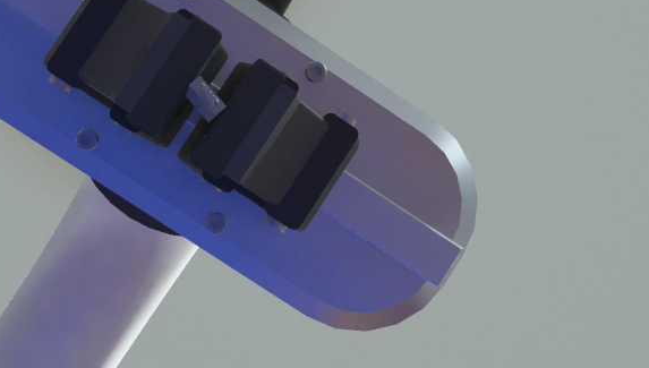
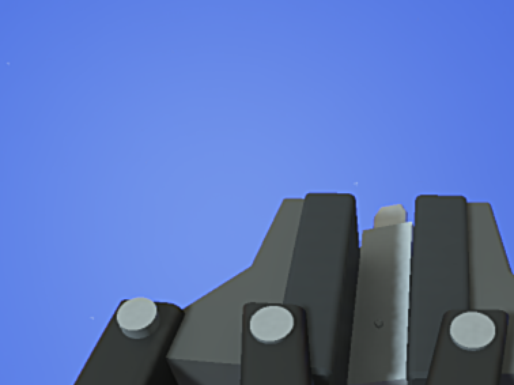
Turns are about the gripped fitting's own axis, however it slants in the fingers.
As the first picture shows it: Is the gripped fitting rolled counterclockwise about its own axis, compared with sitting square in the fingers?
No
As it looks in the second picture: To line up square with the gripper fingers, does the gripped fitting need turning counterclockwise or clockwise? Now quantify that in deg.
Clockwise, 16 deg
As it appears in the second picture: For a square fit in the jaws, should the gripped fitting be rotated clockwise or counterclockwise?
Clockwise
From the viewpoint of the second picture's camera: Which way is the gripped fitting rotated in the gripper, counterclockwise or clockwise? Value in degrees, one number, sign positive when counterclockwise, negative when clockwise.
16
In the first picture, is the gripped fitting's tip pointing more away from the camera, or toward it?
Toward
